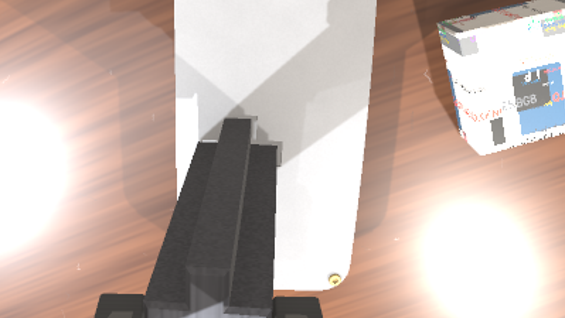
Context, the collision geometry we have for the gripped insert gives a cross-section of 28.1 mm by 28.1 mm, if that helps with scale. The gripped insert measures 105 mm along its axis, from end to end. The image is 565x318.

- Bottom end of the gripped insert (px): [237, 154]
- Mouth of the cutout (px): [242, 153]
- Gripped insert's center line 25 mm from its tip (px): [232, 181]
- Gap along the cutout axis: 1.4 mm
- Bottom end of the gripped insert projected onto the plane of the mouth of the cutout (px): [237, 153]
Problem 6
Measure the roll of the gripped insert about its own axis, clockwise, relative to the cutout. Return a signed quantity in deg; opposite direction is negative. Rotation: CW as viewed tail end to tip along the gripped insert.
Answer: 0.0
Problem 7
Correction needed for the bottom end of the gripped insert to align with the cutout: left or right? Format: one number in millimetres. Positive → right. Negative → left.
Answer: 1.8
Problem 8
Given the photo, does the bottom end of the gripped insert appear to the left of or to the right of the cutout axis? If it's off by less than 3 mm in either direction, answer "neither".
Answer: neither
